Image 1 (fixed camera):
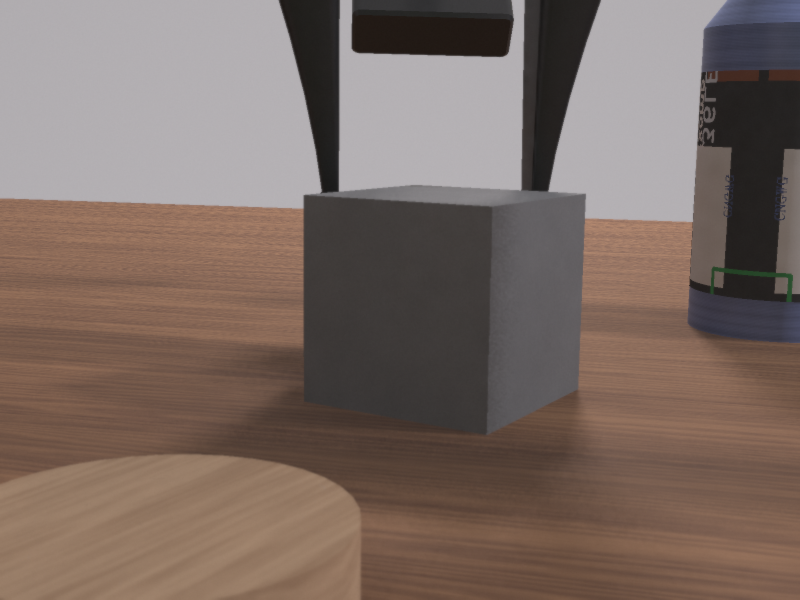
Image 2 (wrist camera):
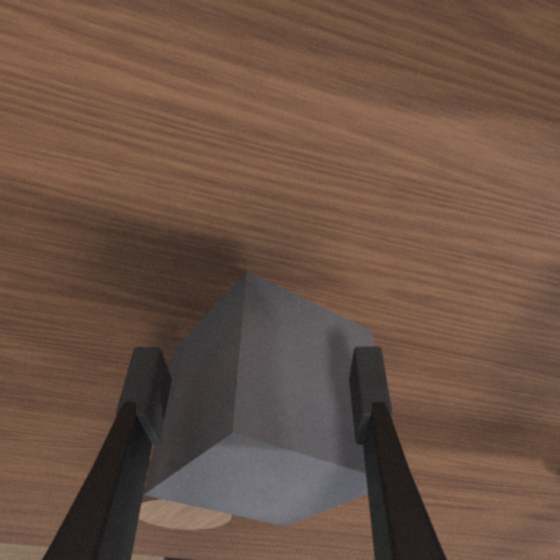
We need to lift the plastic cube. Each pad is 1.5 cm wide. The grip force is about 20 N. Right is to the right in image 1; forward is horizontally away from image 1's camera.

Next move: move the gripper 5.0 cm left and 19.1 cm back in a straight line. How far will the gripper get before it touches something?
About 1.0 cm
